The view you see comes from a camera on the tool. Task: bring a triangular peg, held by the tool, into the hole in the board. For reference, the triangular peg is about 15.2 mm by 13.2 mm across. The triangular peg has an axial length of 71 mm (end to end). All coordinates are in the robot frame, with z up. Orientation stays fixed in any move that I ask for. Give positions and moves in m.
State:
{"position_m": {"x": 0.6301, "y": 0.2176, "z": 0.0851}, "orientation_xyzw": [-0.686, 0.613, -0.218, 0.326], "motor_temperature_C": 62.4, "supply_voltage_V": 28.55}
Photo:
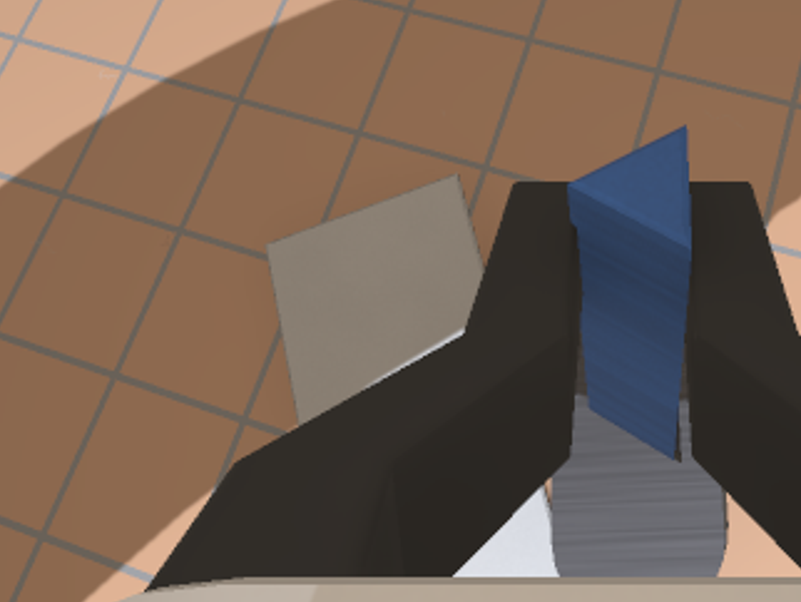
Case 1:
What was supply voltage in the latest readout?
28.55 V
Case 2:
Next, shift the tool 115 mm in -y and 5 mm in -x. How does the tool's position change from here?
{"x": -0.0050, "y": -0.1150, "z": 0.0000}
